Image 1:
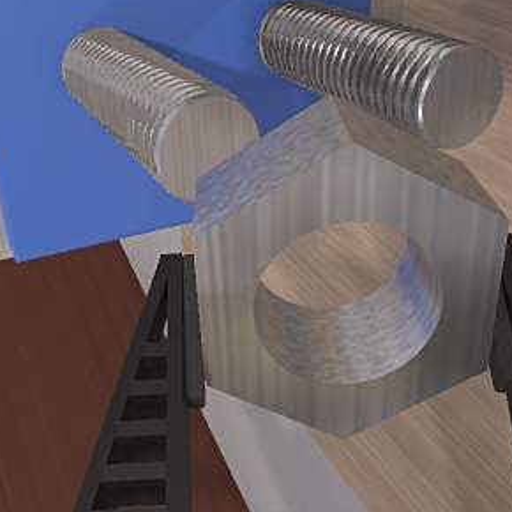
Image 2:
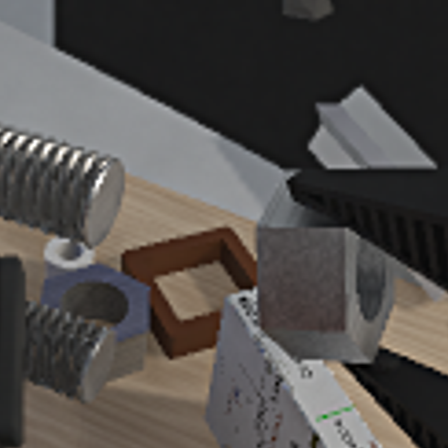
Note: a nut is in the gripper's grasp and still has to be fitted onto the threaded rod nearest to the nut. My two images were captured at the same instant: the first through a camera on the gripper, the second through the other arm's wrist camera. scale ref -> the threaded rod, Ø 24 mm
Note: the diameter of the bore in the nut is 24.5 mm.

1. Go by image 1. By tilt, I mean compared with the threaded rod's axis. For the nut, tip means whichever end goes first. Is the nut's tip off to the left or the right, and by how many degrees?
The right, 22°

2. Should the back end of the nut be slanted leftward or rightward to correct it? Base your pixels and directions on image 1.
It should be slanted rightward.

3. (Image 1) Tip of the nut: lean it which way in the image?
Left

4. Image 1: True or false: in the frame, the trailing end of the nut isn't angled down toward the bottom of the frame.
False
